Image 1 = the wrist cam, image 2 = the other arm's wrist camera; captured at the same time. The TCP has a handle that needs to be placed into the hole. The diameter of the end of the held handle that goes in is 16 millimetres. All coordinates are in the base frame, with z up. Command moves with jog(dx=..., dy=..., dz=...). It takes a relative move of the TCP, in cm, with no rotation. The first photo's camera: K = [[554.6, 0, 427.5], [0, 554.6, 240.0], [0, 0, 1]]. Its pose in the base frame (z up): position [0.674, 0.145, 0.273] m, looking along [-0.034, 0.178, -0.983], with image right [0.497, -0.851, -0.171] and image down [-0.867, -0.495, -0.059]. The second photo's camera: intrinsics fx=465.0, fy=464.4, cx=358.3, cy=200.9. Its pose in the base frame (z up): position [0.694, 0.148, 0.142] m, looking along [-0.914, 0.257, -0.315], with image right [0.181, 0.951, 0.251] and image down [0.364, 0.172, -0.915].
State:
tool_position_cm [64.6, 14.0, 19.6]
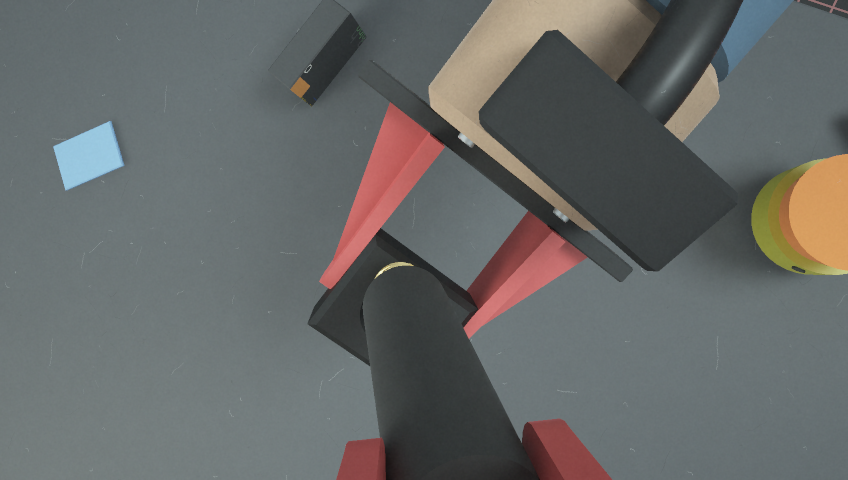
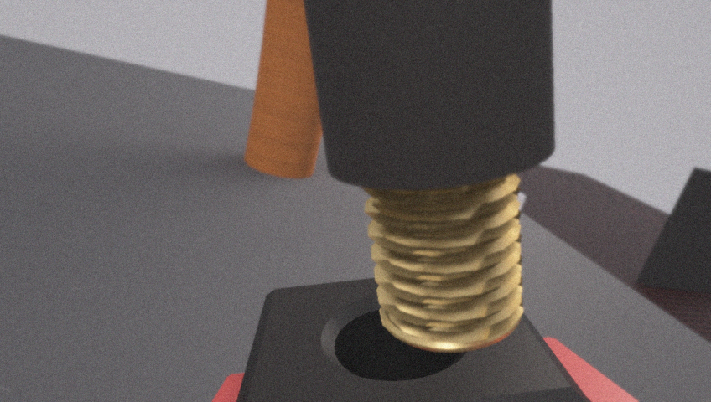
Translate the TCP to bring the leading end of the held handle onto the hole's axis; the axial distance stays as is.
jog(dx=-1.0, dy=-0.4, dz=-0.2)
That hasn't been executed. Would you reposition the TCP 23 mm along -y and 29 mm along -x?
jog(dx=-2.9, dy=-2.3, dz=0.0)
